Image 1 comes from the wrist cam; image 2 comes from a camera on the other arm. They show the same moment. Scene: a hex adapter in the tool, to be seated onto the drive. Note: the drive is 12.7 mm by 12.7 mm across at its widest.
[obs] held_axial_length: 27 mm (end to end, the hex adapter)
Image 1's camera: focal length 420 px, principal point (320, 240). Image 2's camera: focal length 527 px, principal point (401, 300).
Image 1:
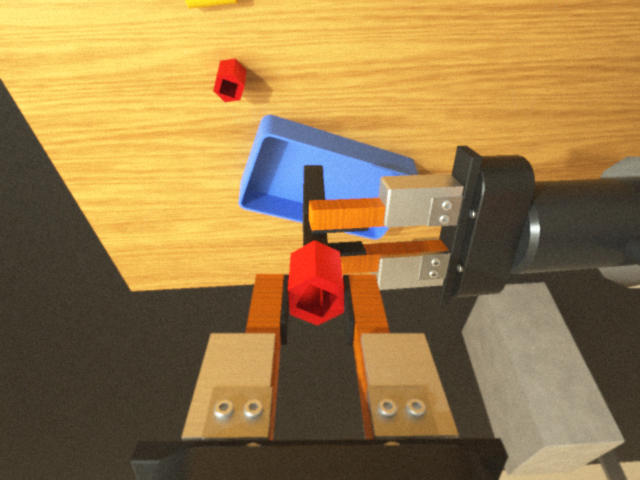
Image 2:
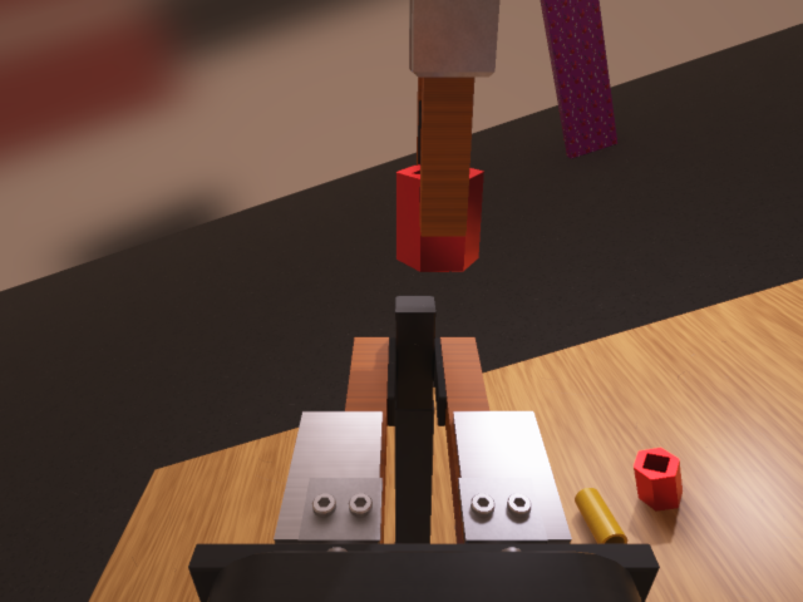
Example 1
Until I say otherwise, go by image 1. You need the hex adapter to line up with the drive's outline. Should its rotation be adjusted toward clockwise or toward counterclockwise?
It should be adjusted toward counterclockwise.
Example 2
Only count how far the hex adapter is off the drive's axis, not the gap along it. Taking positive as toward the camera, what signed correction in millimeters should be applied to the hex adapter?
-6.9 mm
